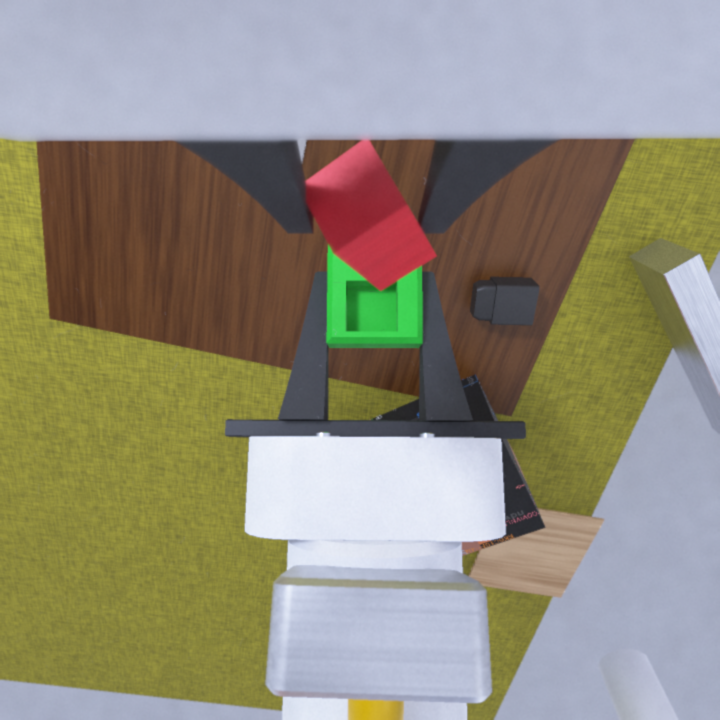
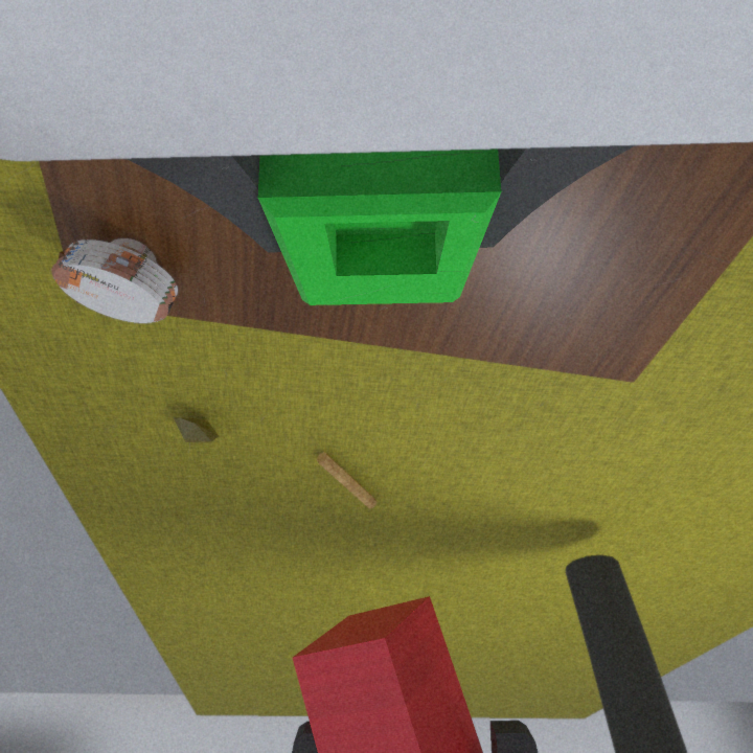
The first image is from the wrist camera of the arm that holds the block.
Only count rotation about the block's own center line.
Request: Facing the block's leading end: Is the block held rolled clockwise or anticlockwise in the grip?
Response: clockwise
